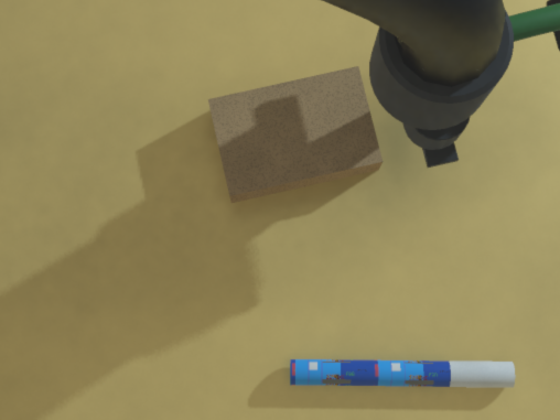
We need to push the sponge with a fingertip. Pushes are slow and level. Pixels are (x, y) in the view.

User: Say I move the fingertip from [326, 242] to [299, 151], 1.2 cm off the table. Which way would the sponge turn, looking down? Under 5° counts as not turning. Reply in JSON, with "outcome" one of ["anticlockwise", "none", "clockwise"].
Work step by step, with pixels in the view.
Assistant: In the view, it goes mostly up.
The center of mass is at [294, 135].
The push's line passes through the center of mass.
Pushing up, through the center of mass, slides it with almost no turn.
Answer: {"outcome": "none"}
